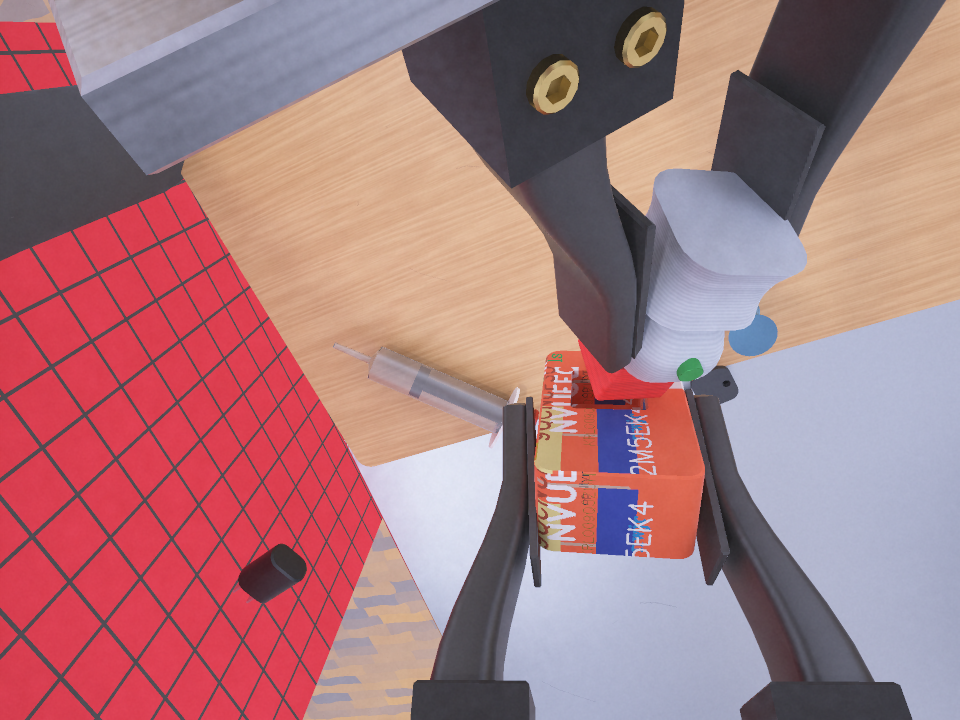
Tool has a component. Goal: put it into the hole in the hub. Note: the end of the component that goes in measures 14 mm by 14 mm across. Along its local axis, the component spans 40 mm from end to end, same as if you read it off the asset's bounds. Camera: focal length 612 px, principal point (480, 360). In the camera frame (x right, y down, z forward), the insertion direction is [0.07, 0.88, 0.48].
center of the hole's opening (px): (608, 389)
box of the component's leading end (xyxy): [577, 340, 659, 400]
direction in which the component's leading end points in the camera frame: [-0.21, 0.54, 0.81]
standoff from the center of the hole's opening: 0.0045 m
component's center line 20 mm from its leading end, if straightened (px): (622, 271)
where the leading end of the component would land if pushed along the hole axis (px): (617, 388)
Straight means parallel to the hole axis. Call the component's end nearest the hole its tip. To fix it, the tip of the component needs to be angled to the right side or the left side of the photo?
It needs to be angled to the right side.
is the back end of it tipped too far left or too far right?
right
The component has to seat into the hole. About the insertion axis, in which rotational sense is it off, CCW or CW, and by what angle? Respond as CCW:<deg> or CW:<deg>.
CCW:21
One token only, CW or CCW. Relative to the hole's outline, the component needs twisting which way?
CW
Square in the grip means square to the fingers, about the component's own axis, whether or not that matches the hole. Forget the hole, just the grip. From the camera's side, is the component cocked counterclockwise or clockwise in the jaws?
clockwise
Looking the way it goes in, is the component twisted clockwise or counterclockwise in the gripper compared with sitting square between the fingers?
It's twisted clockwise in the gripper.
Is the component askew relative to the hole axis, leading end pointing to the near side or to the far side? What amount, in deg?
24 deg to the far side
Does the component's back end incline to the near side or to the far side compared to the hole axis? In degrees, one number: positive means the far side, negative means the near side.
-24
